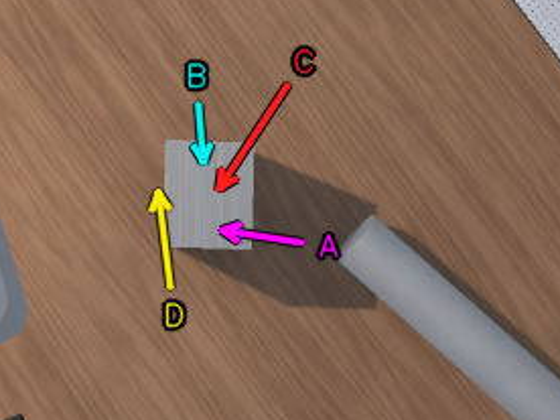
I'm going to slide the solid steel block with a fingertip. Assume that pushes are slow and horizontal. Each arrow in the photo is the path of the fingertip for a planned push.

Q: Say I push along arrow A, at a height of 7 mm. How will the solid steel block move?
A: It slides, and turns clockwise by about 20° (seen from above).

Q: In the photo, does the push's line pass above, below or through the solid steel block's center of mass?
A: Below it

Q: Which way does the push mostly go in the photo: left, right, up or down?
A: left
